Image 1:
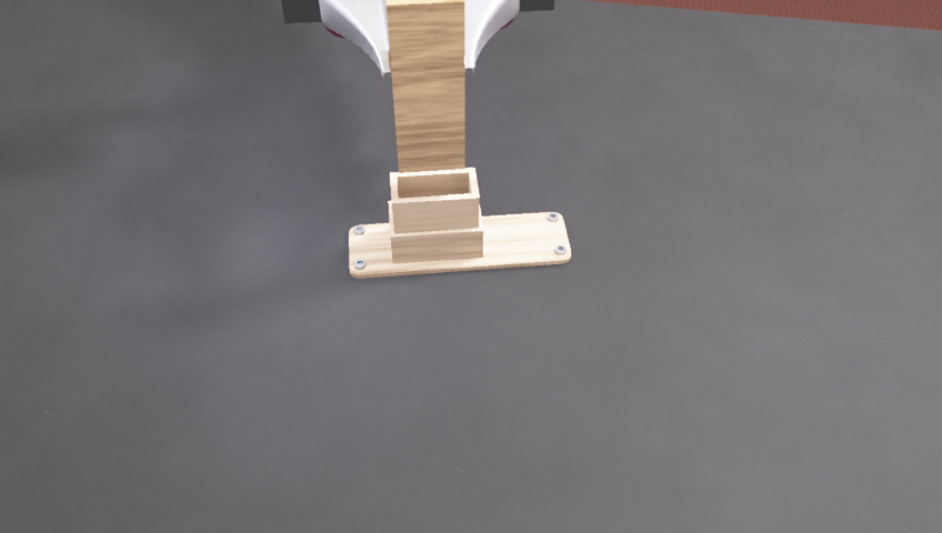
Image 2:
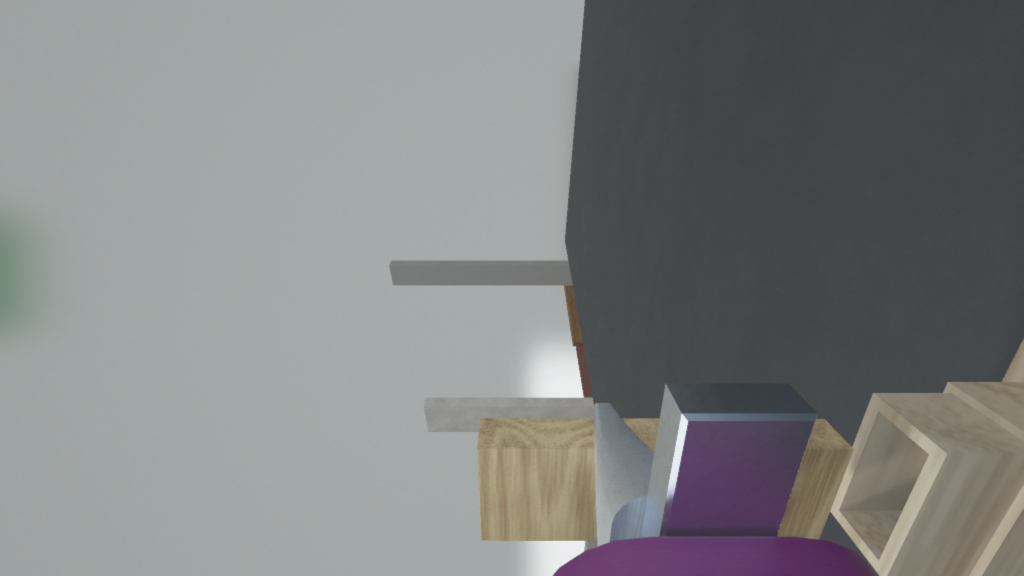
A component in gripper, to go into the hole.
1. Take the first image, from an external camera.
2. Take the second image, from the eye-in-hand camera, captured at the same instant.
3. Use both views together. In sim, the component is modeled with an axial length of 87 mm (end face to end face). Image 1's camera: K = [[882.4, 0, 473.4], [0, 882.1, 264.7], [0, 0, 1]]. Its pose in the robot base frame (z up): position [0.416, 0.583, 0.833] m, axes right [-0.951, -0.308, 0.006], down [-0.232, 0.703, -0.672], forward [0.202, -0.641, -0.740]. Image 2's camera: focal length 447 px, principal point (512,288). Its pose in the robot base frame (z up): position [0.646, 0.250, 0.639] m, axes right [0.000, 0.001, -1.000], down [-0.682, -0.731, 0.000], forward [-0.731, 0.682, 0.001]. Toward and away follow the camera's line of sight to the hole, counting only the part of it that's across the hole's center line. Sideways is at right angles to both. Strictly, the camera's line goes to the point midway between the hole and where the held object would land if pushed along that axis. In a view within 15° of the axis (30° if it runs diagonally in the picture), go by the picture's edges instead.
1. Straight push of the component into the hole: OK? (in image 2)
Yes. It's lined up and straight, so slide it straight in.
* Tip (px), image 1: (431,163)
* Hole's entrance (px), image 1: (434,185)
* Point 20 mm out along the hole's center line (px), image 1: (432,153)
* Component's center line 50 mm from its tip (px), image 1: (427,74)
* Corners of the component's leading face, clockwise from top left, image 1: (397,158), (462,154), (465,169), (399,173)
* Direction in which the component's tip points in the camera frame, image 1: [-0.01, 0.67, 0.74]
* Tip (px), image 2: (822,480)
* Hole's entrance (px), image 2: (878,485)
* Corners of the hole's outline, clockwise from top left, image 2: (878,410), (929,454), (878,560), (838,510)
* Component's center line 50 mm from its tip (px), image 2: (626,480)
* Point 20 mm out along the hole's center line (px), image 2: (799,485)
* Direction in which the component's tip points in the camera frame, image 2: [1.00, 0.00, 0.00]
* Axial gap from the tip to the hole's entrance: 14 mm
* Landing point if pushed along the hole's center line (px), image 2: (877,480)
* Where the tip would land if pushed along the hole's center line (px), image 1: (432,186)
